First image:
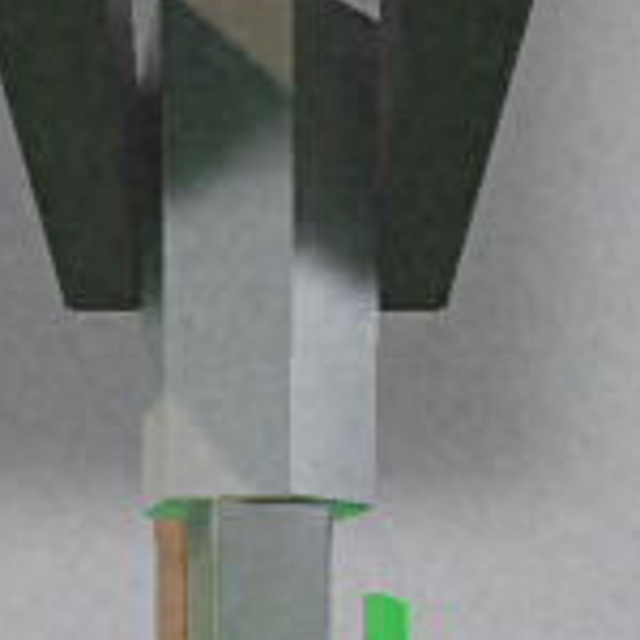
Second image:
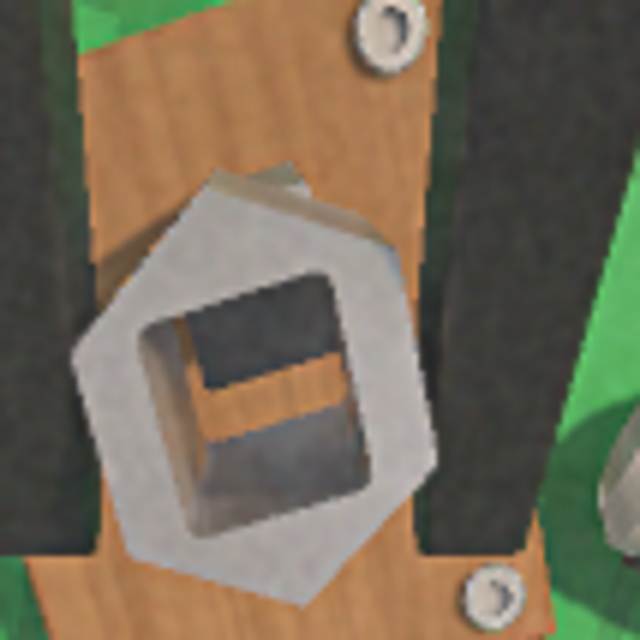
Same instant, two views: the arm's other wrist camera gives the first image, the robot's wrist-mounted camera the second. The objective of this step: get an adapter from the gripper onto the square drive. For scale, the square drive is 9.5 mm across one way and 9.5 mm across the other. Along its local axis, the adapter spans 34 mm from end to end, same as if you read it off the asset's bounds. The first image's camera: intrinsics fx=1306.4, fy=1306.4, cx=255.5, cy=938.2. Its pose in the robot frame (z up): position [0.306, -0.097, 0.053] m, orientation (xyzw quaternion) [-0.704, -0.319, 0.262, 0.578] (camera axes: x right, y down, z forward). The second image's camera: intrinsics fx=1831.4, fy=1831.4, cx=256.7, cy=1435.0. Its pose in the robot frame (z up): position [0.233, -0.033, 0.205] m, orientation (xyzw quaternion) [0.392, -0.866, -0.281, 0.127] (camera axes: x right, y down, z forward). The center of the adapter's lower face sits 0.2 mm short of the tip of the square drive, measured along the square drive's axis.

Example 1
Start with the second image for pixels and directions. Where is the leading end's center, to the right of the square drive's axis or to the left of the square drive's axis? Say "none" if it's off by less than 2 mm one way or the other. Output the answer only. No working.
none
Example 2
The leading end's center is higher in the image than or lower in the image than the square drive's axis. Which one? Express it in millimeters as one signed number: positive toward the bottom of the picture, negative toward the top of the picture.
+2.7
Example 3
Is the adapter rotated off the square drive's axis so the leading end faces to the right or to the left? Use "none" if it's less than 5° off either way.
none
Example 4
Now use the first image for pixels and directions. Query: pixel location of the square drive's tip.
[257, 511]
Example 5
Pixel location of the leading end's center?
[256, 513]
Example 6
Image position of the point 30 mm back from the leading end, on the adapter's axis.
[256, 99]
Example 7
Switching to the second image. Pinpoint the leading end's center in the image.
[256, 339]
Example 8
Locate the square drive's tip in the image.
[255, 290]
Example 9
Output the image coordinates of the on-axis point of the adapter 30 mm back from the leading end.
[257, 399]
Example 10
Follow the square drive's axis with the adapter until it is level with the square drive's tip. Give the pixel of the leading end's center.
[256, 339]
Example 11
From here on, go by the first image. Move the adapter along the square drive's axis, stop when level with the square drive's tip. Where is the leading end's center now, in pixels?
[256, 515]
